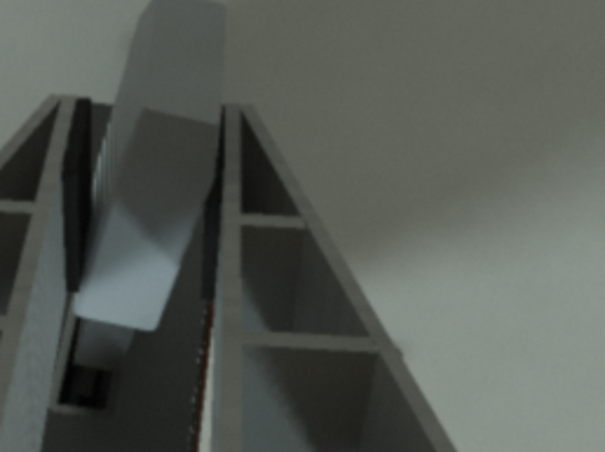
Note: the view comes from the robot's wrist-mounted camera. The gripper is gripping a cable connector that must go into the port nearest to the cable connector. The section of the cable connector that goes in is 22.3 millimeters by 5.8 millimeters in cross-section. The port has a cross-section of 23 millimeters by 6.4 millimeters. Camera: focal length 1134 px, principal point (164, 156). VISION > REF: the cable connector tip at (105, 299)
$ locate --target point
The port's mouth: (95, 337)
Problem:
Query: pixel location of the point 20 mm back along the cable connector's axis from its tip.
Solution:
(139, 197)
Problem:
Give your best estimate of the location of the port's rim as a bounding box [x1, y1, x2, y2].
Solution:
[56, 271, 130, 410]
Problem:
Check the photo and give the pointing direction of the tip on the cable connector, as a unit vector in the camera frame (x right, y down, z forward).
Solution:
[-0.24, 0.70, 0.68]
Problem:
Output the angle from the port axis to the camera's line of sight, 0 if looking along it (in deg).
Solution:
39
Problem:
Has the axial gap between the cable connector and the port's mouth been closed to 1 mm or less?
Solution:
no
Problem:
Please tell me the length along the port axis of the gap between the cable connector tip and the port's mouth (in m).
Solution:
0.0070
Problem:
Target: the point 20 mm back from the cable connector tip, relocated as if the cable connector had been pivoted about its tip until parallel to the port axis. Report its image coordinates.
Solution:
(108, 190)
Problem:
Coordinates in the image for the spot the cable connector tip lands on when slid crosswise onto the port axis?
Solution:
(95, 303)
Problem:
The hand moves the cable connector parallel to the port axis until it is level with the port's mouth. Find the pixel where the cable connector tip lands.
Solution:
(105, 333)
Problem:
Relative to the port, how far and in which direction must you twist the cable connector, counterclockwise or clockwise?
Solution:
Twist it 3° clockwise.
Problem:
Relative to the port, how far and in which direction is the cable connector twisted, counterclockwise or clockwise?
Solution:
It's twisted 3° counterclockwise.
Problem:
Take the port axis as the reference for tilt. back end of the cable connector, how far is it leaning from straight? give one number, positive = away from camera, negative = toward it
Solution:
-2°
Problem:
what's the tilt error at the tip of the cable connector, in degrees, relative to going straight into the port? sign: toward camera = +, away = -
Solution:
-2°
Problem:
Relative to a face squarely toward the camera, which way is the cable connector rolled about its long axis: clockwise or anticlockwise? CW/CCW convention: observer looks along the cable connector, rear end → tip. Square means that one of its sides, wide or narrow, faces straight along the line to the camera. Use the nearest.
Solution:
anticlockwise
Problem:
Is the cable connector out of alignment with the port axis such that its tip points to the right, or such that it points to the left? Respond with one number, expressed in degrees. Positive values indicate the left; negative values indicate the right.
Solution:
11
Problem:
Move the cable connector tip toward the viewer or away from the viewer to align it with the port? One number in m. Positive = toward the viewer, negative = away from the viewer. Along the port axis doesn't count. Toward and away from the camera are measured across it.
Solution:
0.0007
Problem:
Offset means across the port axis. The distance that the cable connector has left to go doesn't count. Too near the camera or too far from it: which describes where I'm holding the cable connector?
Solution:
Too far from it.
